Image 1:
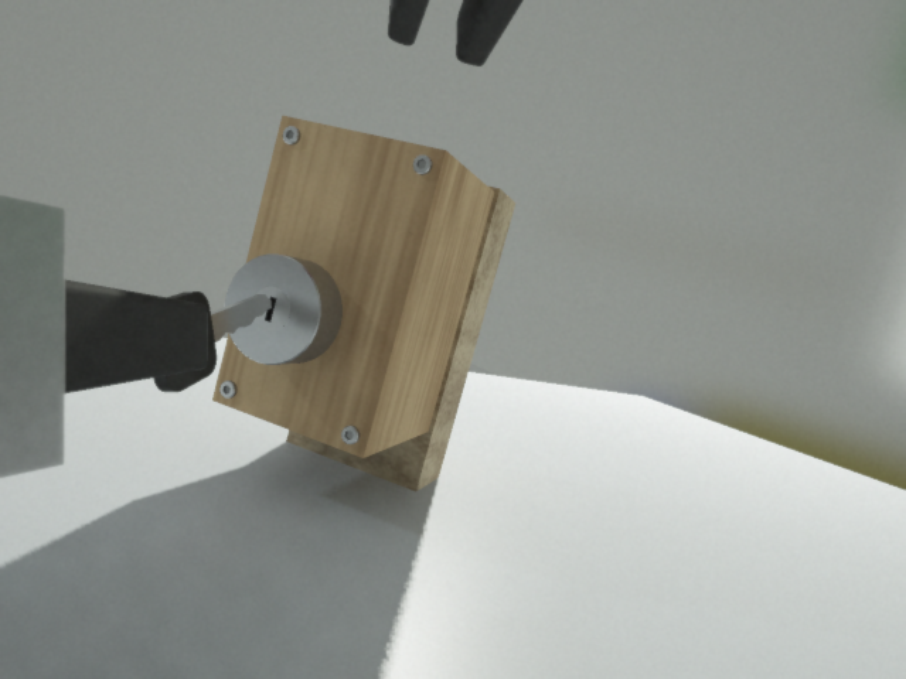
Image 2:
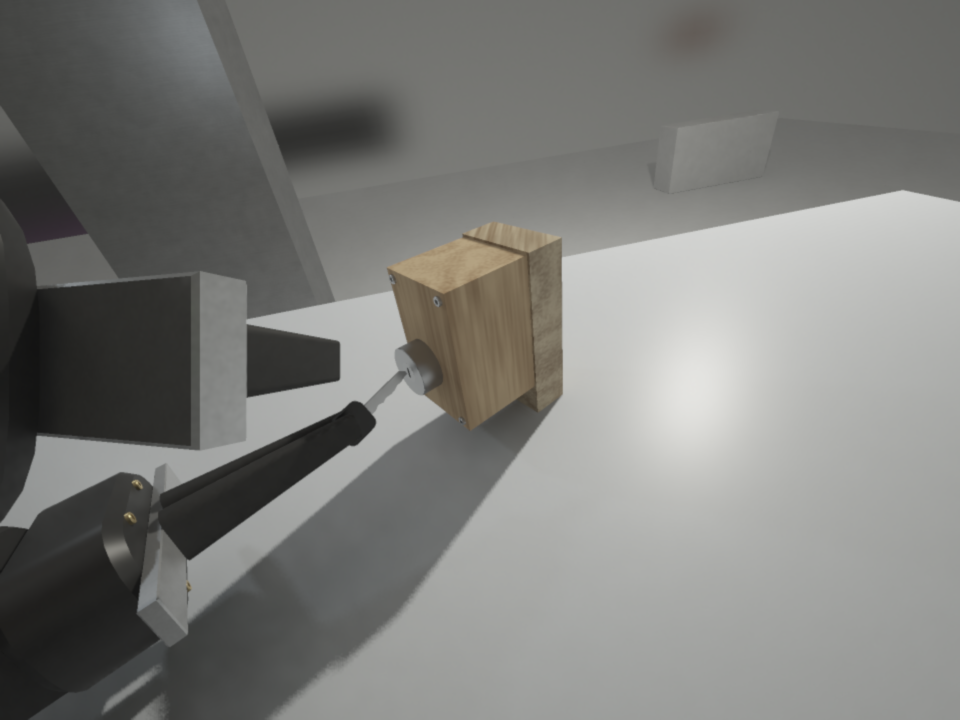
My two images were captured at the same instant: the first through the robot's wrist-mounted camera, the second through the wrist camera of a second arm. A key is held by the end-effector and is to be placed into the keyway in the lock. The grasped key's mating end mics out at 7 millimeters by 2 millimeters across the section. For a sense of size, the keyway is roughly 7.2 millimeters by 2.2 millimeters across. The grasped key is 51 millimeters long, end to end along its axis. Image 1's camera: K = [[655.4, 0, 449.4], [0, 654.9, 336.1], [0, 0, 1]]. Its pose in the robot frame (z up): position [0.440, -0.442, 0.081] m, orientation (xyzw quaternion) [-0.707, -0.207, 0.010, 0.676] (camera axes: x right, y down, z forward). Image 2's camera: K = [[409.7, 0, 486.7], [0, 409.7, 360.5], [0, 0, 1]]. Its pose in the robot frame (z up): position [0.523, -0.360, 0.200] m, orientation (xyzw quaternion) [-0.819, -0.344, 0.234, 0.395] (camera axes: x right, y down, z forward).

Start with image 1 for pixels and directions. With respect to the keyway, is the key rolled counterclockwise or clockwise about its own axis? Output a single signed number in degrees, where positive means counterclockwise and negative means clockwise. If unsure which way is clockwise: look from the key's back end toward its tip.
16
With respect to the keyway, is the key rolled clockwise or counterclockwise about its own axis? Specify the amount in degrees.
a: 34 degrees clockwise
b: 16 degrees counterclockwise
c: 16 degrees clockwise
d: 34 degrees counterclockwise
b
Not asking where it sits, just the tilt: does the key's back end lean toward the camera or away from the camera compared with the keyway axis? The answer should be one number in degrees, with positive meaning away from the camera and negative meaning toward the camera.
-7
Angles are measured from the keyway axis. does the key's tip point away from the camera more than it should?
yes
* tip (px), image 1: [267, 304]
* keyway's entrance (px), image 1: [270, 309]
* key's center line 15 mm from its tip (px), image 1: [241, 315]
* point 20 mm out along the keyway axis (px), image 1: [226, 306]
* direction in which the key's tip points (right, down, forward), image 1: [0.20, -0.24, 0.95]
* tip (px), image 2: [405, 372]
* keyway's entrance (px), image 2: [408, 372]
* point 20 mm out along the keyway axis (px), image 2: [379, 388]
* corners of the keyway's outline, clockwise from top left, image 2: [406, 367], [408, 368], [411, 378], [409, 376]
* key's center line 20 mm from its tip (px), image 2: [381, 396]
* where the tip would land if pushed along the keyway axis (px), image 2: [408, 370]
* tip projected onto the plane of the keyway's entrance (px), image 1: [271, 304]
